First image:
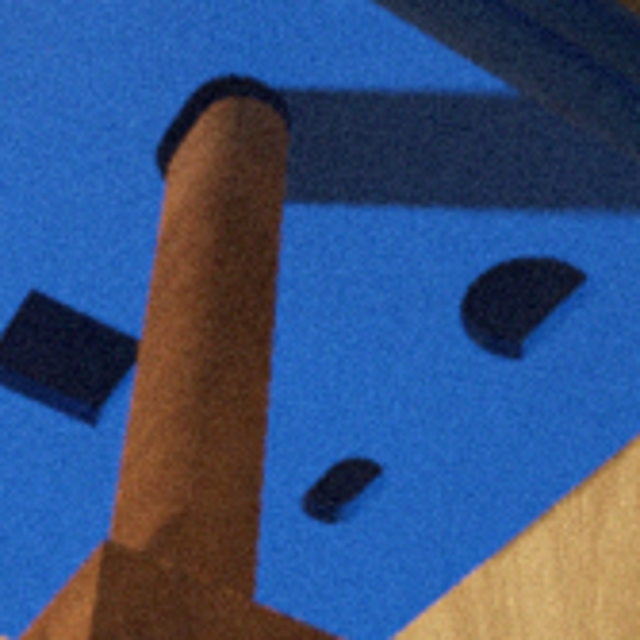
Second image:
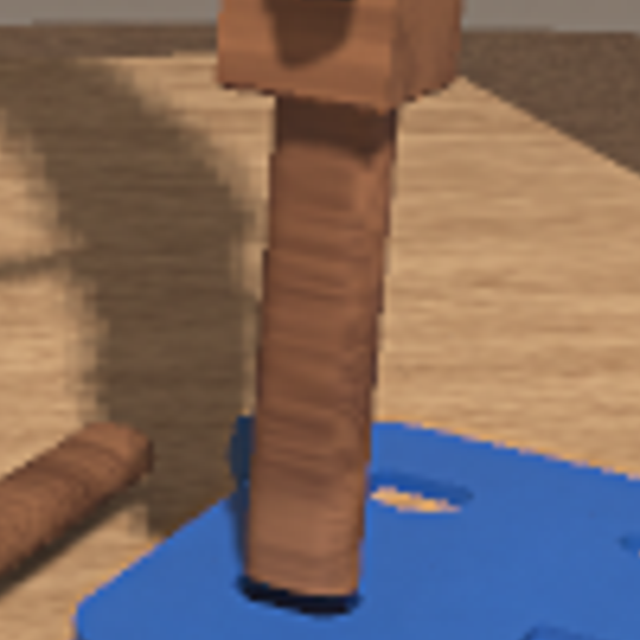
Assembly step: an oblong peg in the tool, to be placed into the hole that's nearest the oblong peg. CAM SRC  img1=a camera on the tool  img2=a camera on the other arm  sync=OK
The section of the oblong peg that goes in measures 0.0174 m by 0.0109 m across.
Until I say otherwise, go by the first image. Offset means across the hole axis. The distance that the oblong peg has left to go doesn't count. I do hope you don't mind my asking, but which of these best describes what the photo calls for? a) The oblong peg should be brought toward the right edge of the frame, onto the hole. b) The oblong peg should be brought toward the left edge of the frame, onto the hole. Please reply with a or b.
b
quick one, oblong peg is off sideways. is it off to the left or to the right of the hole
to the right
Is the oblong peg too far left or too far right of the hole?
right
